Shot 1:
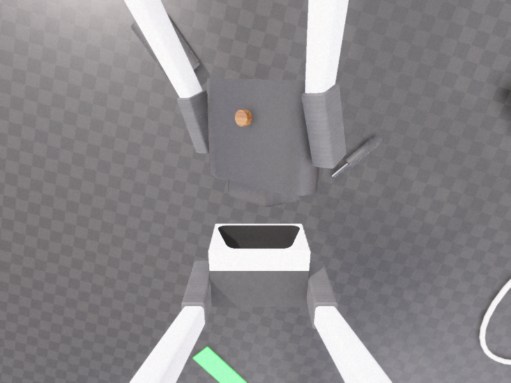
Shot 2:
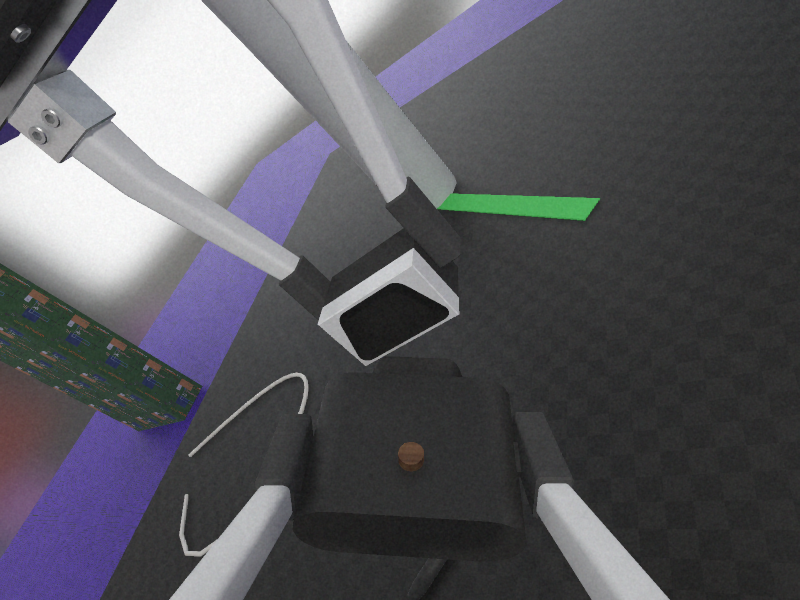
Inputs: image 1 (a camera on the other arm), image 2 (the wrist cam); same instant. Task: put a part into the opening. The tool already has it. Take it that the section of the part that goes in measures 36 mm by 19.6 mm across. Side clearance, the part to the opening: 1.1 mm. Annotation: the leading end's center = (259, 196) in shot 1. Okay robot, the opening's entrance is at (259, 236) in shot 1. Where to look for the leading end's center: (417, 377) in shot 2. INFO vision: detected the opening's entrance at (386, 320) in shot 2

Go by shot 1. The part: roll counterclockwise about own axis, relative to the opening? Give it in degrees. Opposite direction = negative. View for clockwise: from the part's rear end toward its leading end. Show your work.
Across its leading end, its midline runs from (233, 188) to (288, 204)
Matched to the opening, that would run from (223, 195) to (294, 196)
So it's rolled about 39° clockwise
Answer: -39
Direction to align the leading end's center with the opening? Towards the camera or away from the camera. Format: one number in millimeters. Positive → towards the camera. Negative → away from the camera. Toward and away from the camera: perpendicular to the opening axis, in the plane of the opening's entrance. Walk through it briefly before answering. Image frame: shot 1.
Shot 1: leading end at (259, 196), opening at (259, 236)
Shot 2: leading end at (417, 377), opening at (386, 320)
Let g be the gap along the axis, d the offset away from shot 1's camera, and s the offset to the right in shot 1
s ≈ 0.0 mm
In shot 1 it looks 18.9 mm out along the axis: 0.88 g + 0.47 d = 18.9
In shot 2 it looks 12.5 mm across the axis (right is positive): 0.72 d - 0.7 s = 12.5
Solving: g = 12.2 mm, d = 17.4 mm
Answer: 17.4
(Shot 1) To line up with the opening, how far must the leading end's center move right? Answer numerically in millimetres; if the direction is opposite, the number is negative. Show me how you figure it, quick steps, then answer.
Leading end at (259, 196), opening at (259, 236)
Gap along the axis ≈ 12.1 mm
Pushed straight in, it lands at (259, 219)
Its miss has a component of 0.0 px right
Scale that way ≈ 2.15 px/mm
Offset = 0.0 / 2.15 = 0.0 mm
Answer: 0.0
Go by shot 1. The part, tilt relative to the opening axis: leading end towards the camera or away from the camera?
Towards
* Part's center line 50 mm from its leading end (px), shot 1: (262, 86)
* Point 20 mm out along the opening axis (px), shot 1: (259, 193)
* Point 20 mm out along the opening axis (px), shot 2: (380, 363)
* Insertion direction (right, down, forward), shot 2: [0.07, -0.61, 0.79]
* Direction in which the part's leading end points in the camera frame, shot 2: [0.07, -0.64, 0.77]
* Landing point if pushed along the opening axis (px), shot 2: (418, 351)
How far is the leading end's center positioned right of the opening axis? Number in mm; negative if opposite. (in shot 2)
11.9
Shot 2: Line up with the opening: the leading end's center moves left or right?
Left
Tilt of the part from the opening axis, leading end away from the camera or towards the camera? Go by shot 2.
Towards
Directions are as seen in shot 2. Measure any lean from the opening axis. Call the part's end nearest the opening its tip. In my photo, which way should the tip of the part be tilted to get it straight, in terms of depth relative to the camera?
Away from the camera
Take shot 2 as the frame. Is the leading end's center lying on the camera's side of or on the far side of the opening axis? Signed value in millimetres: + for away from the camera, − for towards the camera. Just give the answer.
12.8
